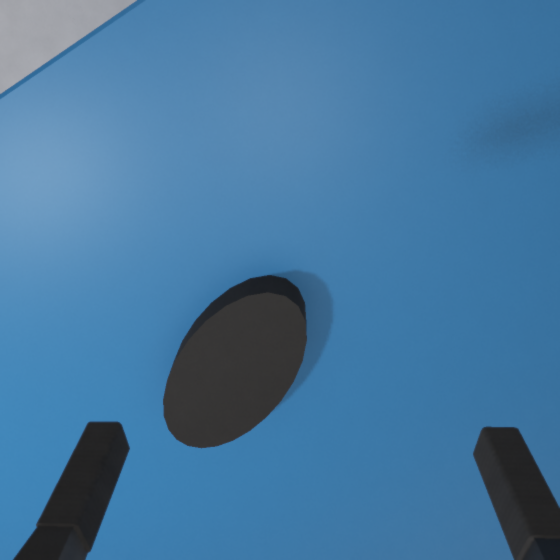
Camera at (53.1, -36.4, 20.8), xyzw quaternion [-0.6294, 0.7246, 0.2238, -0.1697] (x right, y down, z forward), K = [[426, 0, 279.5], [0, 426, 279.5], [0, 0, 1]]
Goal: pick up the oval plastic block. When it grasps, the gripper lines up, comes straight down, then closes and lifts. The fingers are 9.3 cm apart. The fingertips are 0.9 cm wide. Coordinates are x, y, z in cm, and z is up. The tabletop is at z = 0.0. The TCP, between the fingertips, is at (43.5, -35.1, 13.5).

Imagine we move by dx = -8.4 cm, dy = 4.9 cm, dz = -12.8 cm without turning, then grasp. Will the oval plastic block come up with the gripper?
Yes

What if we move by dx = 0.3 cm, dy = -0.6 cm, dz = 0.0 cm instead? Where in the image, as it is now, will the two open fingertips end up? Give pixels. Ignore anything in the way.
(143, 426) and (500, 431)
